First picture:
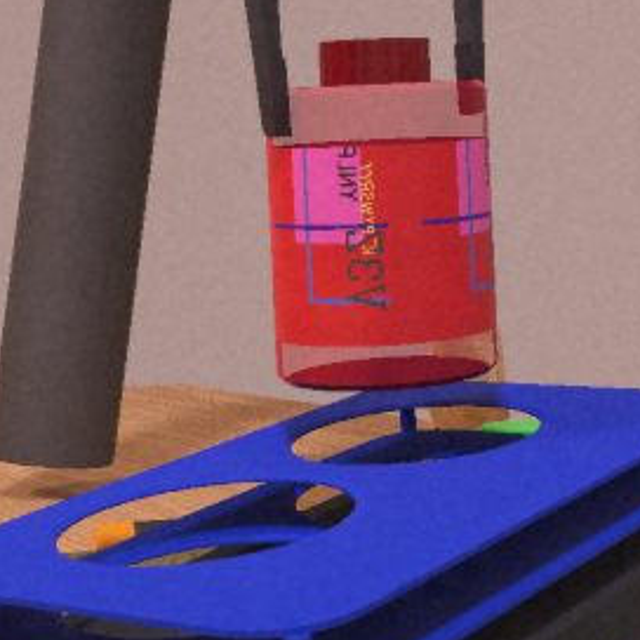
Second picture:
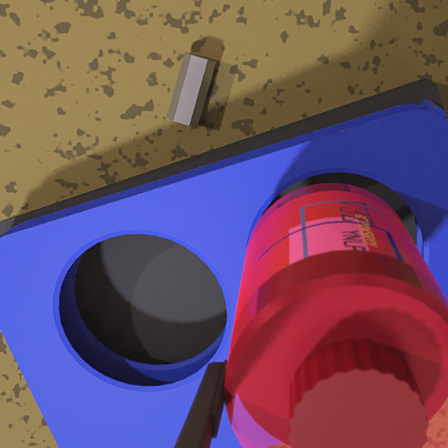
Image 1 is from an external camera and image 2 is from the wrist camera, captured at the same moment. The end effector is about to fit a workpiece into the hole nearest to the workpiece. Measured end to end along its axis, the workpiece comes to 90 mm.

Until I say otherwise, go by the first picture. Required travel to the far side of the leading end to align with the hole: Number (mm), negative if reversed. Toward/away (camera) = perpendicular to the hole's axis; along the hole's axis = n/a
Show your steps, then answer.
The first picture: leading end at (388, 372), hole at (416, 429)
The second picture: leading end at (328, 260), hole at (337, 256)
Let g be the gap along the axis, d the offset away from the first picture's camera, and s the offset to the right in the first picture
s ≈ -6.0 mm
In the first picture it looks 15.9 mm out along the axis: 0.97 g + 0.22 d = 15.9
In the second picture it looks 1.3 mm out along the axis: 0.39 g - 0.69 d + 0.61 s = 1.3
Solving: g = 16.0 mm, d = 1.8 mm
Answer: -1.8

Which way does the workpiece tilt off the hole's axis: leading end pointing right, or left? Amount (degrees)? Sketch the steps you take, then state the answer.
Leading end at (388, 372)
50 mm back along its center line: (380, 188)
If it were straight, that would be at (373, 189)
The difference has a component of 6.9 px right
At about 3.72 px/mm, that's 6.9 / 3.72 = 1.9 mm
Its rear end leans asin(1.9 / 50) = 2° that way, so its leading end points left
Answer: Left, 2°

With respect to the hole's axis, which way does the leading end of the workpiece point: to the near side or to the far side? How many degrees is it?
Near side, 2°

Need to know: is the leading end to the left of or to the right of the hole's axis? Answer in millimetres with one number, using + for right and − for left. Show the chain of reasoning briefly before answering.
Leading end at (388, 372), hole at (416, 429)
Gap along the axis ≈ 15.9 mm
Pushed straight in, it lands at (393, 430)
Its miss has a component of 22.4 px left
Scale that way ≈ 3.71 px/mm
Offset = 22.4 / 3.71 = 6.0 mm
Answer: -6.0
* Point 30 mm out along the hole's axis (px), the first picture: (406, 319)
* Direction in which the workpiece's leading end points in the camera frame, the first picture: [0.04, 1.00, 0.01]
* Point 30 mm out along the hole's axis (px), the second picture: (341, 291)
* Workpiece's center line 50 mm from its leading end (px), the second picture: (341, 332)
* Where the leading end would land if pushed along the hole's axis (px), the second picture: (327, 244)
